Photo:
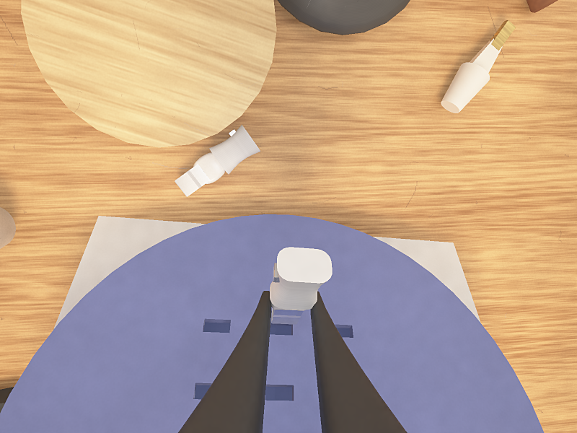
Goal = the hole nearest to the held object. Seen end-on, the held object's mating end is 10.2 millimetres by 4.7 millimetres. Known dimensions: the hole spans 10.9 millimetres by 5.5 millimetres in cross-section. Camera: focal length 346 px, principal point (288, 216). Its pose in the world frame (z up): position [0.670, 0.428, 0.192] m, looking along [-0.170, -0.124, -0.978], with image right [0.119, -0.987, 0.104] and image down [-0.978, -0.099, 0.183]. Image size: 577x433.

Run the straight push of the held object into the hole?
Yes. It's lined up and straight, so push it straight in.
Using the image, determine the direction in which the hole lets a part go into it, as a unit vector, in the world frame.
[-0.73, -0.01, -0.68]
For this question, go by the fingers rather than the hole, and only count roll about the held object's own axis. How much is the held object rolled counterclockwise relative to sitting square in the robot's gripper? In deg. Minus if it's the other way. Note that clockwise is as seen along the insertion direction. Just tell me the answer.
+0.4
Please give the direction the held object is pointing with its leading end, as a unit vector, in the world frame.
[-0.73, -0.01, -0.69]
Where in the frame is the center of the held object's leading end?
(283, 318)
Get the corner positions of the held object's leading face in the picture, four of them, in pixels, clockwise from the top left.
(271, 312), (295, 313), (296, 324), (271, 323)
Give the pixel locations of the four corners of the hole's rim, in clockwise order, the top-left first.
(267, 321), (292, 322), (292, 335), (267, 334)
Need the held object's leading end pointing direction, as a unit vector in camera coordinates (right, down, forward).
[-0.15, 0.59, 0.80]
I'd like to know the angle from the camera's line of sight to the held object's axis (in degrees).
21.4 degrees
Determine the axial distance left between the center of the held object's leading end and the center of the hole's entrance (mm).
12.1 mm
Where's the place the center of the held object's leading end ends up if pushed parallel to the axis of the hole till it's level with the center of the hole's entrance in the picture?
(280, 328)
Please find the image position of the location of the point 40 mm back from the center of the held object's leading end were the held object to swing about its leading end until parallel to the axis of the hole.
(301, 271)
